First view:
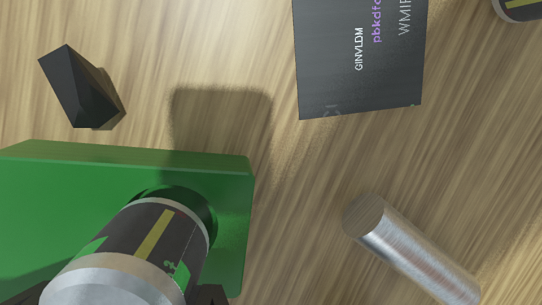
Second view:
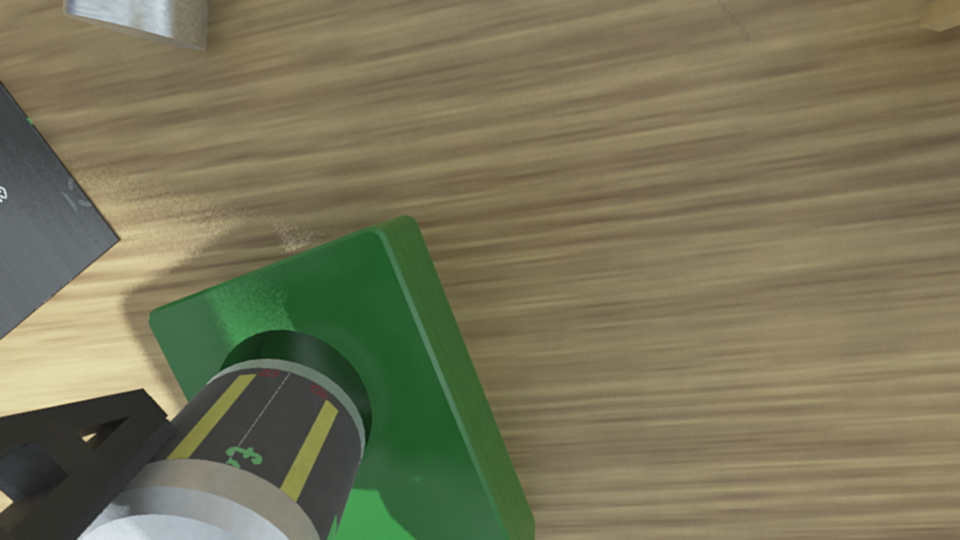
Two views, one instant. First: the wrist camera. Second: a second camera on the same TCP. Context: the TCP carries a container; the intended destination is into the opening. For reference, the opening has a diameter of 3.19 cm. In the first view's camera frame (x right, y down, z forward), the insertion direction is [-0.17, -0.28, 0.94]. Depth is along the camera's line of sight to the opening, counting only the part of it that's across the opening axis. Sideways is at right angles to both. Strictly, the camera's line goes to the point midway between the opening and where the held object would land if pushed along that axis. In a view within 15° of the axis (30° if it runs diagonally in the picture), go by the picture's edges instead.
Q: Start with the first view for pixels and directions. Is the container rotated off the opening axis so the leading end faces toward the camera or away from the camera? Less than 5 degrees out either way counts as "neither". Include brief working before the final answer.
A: If it were straight, the container would be seen about 34° from end-on
It's seen about 42° from end-on
Its rear end leans 42 - 34 = 8° away from the camera, so its leading end points toward the camera
=> toward
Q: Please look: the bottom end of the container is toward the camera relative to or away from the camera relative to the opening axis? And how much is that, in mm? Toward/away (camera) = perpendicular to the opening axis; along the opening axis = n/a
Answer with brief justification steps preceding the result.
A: The first view: leading end at (163, 235), opening at (170, 228)
The second view: leading end at (284, 425), opening at (292, 408)
Let g be the gap along the axis, d the offset away from the first view's camera, and s the offset to the right in the first view
s ≈ -1.3 mm
In the first view it looks 2.6 mm out along the axis: 0.54 g + 0.84 d + 0.01 s = 2.6
In the second view it looks 2.9 mm out along the axis: 0.65 g - 0.6 d - 0.46 s = 2.9
Solving: g = 4.0 mm, d = 0.5 mm
=> away, 0.5 mm
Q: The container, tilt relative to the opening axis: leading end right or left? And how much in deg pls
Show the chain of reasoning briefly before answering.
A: Leading end at (163, 235)
20 mm back along its center line: (133, 285)
If it were straight, that would be at (147, 281)
The difference has a component of 12.0 px left
At about 4.18 px/mm, that's 12.0 / 4.18 = 2.9 mm
Its rear end leans asin(2.9 / 20) = 8° that way, so its leading end points right
=> right, 8 degrees
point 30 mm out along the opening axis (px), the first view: (146, 299)
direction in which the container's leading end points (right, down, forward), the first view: [0.01, -0.34, 0.94]
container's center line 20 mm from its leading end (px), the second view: (230, 515)
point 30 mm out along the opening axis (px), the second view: (171, 522)
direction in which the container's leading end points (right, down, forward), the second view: [0.01, -0.34, 0.94]
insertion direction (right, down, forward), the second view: [0.14, -0.21, 0.97]
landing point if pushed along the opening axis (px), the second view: (296, 414)
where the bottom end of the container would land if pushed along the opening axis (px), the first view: (165, 228)
